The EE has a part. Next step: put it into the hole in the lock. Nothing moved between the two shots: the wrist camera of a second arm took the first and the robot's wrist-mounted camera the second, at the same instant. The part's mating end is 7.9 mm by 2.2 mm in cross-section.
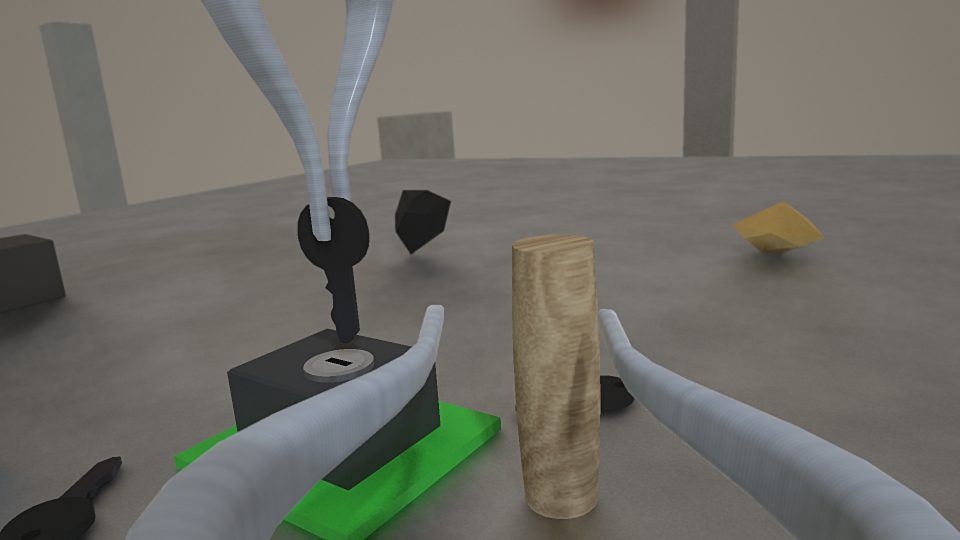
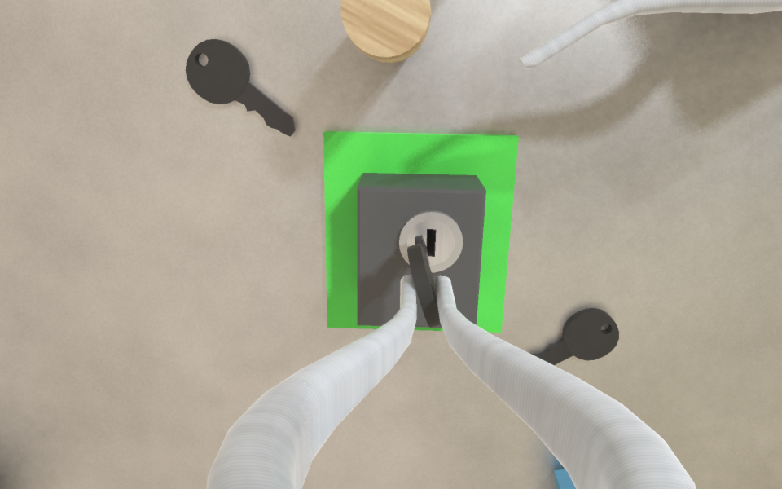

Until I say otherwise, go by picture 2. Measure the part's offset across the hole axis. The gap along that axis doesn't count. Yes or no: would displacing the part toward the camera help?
No

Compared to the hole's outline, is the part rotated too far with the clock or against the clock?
against

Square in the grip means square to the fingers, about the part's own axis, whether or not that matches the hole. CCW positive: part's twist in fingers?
+18°

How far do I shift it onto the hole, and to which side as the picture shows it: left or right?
2.7 mm to the right
